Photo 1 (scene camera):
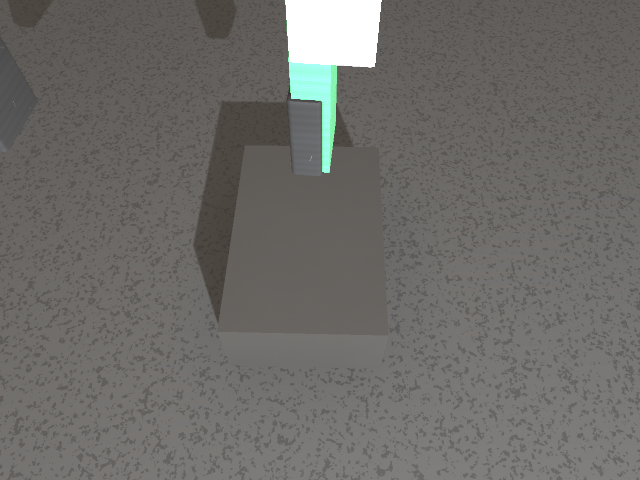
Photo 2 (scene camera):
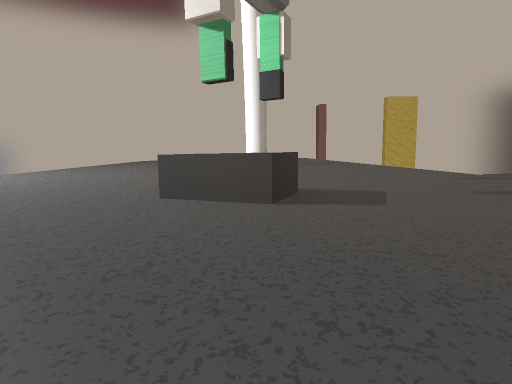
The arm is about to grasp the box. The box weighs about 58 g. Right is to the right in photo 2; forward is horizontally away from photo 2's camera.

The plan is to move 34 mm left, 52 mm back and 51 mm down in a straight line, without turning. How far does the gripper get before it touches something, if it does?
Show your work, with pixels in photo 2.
Path of the gripper's tip: (248, 91) to (208, 145)
Height above the table: 94 mm to 43 mm
Nothing is in the way.
Answer: All the way
